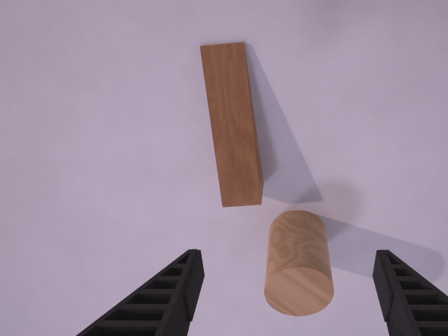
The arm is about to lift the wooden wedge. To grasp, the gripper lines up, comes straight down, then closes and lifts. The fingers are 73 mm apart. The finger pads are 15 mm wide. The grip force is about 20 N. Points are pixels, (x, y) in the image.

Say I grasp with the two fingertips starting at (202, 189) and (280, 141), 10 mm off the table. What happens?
It's held firmly, and lifts cleanly.
